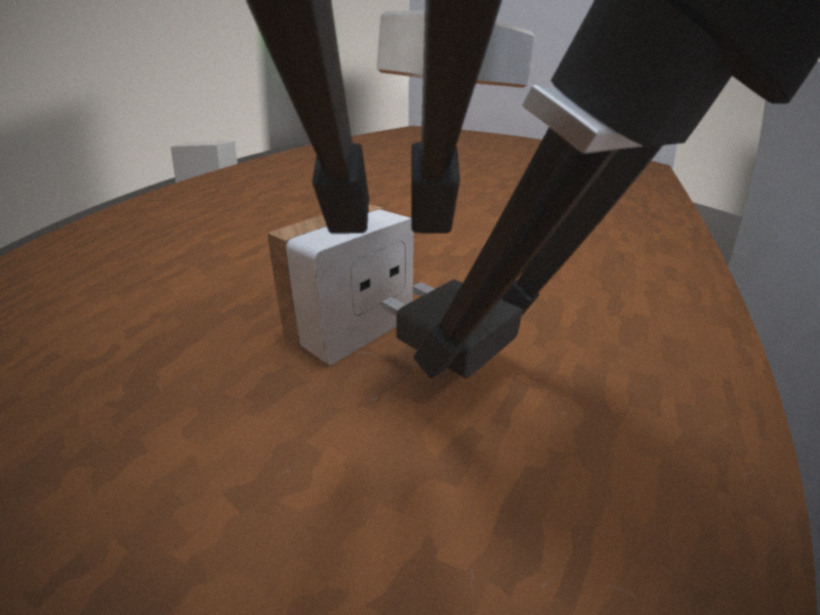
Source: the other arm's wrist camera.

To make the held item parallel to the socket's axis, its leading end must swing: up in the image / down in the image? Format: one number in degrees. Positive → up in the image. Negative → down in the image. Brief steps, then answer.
Leading end at [401, 294]
50 mm back along its center line: [481, 335]
If it were straight, that would be at [483, 331]
The difference has a component of 4.6 px down in the image
At about 2.23 px/mm, that's 4.6 / 2.23 = 2.1 mm
Its back end leans asin(2.1 / 50) = 2° that way, so its leading end points up in the image
Answer: -2
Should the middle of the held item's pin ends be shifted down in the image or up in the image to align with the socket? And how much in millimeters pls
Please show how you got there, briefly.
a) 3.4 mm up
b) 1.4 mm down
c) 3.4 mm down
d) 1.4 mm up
Leading end at [401, 294], socket at [380, 278]
Gap along the axis ≈ 16.2 mm
Pushed straight in, it lands at [379, 284]
Its miss has a component of 6.4 px down in the image
Scale that way ≈ 1.87 px/mm
Offset = 6.4 / 1.87 = 3.4 mm
Answer: a
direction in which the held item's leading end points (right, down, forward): [-0.73, -0.38, 0.57]
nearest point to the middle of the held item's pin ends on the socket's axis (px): [402, 287]
